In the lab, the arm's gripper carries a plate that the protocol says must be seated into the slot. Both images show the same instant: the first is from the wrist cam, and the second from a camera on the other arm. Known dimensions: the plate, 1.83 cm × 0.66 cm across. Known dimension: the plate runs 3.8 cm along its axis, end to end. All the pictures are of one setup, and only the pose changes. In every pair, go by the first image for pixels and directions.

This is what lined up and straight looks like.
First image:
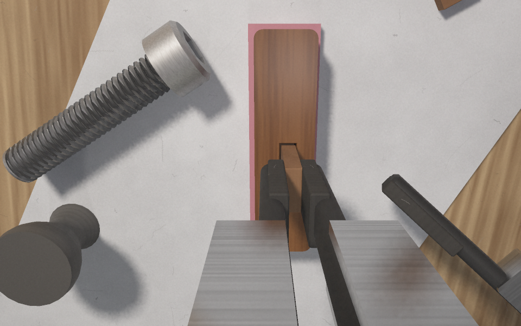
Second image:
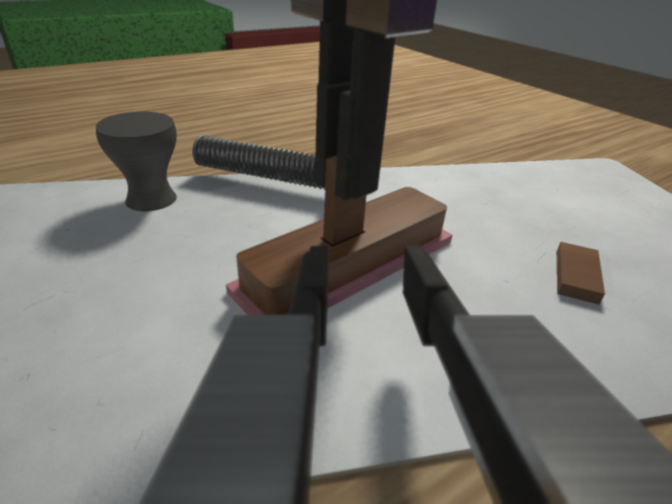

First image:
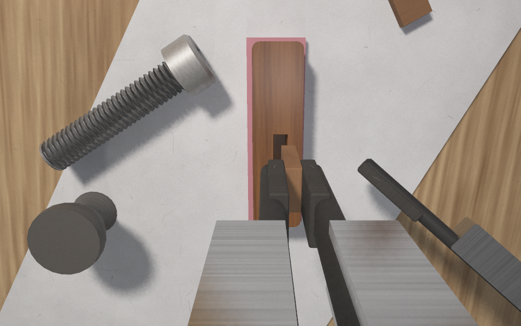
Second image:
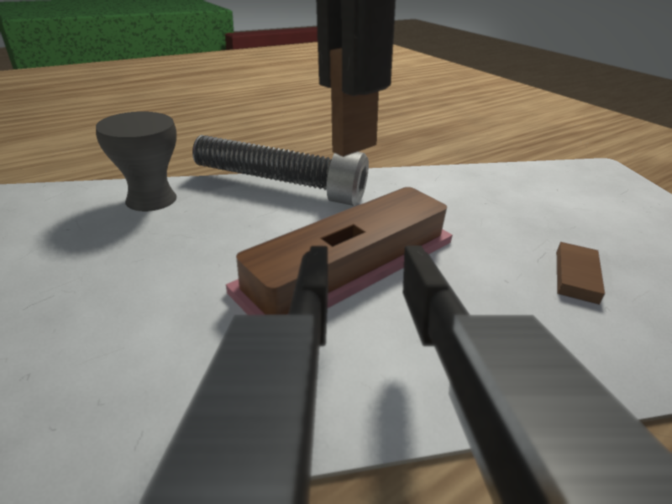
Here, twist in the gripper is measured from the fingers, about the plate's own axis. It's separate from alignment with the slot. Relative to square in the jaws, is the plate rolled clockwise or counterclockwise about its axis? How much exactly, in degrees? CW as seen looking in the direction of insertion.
0.0 degrees
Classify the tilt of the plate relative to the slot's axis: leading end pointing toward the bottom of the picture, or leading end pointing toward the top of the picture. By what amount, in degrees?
up, 2.6 degrees
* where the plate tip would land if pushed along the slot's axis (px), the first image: (280, 147)

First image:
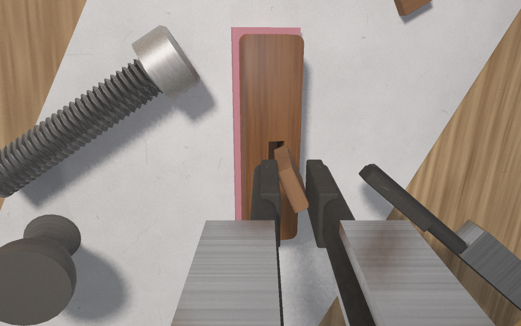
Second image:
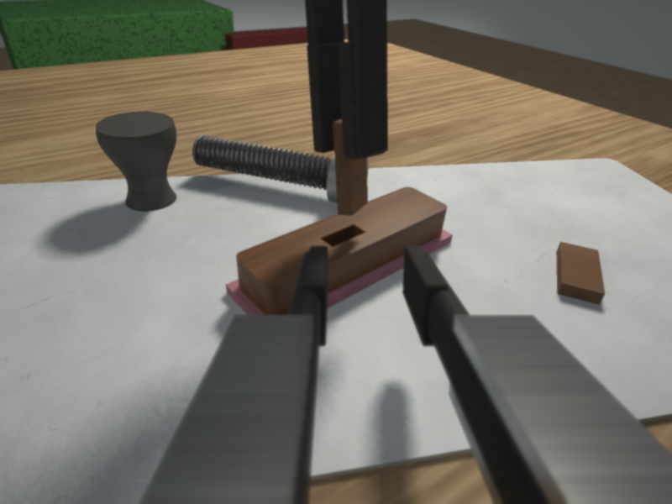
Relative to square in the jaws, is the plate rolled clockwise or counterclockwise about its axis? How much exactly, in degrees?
counterclockwise, 25.0 degrees
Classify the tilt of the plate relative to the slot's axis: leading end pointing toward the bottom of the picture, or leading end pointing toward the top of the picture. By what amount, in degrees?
down, 3.0 degrees
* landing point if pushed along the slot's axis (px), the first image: (280, 154)
